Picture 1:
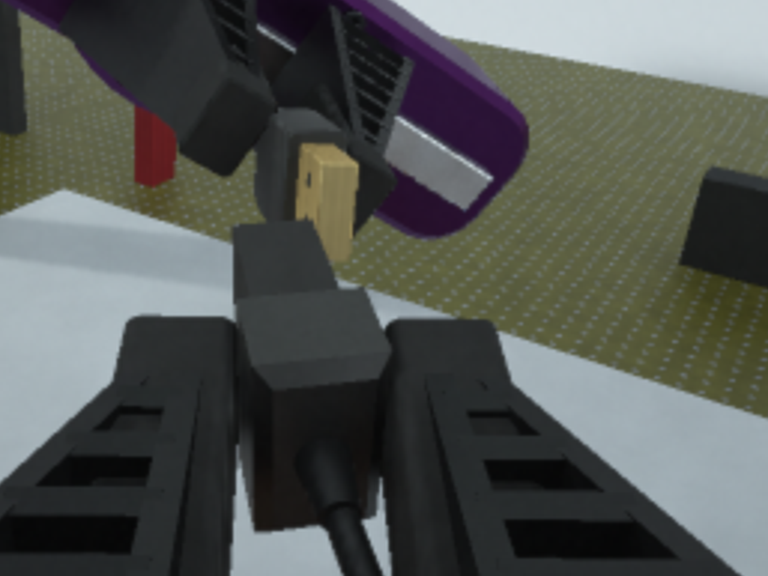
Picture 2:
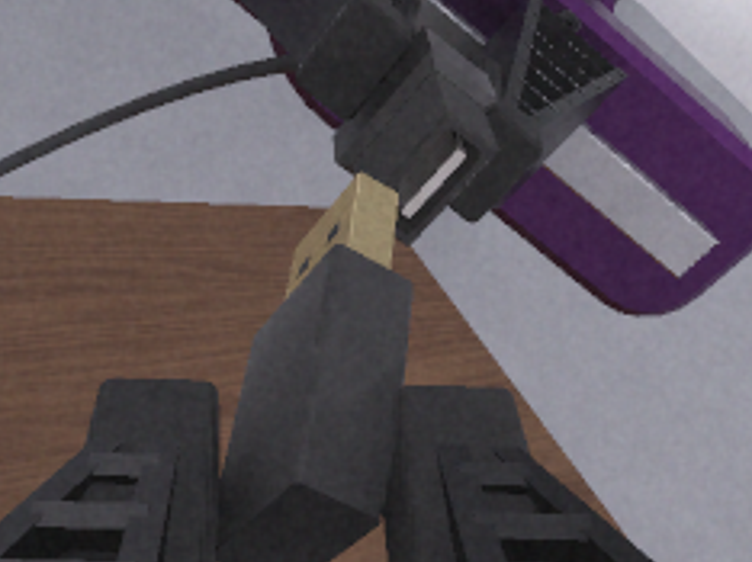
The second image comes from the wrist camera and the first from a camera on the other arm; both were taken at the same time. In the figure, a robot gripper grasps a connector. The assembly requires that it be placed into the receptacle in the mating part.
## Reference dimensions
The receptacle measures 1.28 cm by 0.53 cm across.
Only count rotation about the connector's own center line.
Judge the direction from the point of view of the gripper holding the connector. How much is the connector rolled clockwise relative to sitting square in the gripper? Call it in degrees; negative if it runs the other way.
28.5
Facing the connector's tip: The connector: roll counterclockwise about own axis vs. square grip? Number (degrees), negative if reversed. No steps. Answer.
28.5
